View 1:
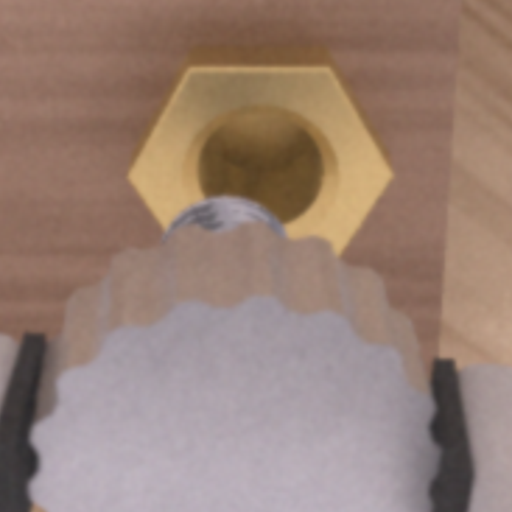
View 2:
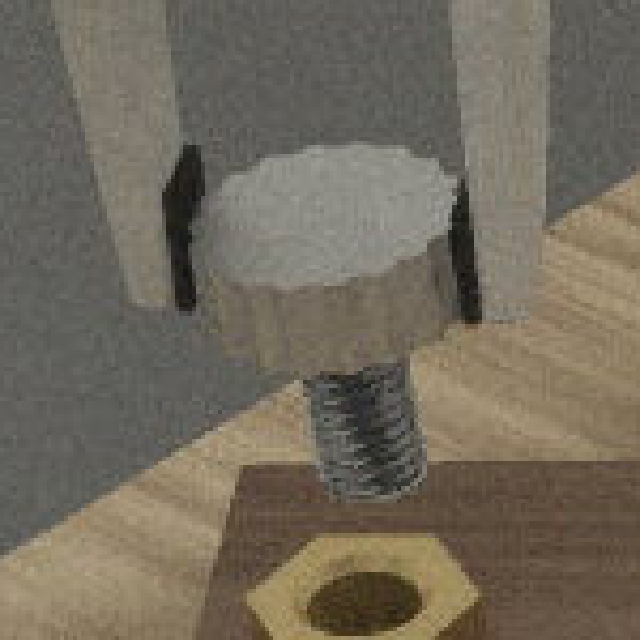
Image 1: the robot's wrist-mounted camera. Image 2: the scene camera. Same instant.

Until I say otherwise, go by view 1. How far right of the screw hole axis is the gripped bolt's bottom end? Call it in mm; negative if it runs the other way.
-4.3
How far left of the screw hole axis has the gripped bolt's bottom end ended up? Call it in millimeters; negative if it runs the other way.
4.3
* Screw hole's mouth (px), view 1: (260, 178)
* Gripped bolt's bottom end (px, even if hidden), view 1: (224, 253)
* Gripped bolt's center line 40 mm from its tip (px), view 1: (237, 451)
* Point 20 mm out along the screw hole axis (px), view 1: (260, 249)
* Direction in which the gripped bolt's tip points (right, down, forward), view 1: [-0.09, -0.52, 0.85]
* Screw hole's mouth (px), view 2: (362, 594)
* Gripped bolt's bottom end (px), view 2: (375, 476)
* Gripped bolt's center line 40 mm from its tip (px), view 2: (328, 238)
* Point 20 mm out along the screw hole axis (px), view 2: (346, 481)
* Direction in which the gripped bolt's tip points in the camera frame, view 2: [0.09, 0.79, 0.61]
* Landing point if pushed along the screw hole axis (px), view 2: (391, 594)
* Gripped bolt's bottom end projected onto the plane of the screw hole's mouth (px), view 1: (228, 178)
